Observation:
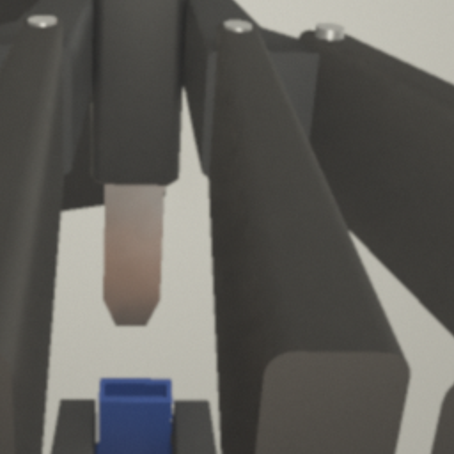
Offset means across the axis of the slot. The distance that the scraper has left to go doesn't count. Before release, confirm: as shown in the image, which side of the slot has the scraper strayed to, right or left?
Left

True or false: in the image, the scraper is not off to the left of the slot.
False

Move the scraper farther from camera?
No

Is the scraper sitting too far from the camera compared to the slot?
Yes

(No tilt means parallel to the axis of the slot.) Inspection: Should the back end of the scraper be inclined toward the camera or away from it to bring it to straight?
The back end should be inclined 7° toward the camera.

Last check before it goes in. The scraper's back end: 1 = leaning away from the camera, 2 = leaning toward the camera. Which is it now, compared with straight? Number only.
1
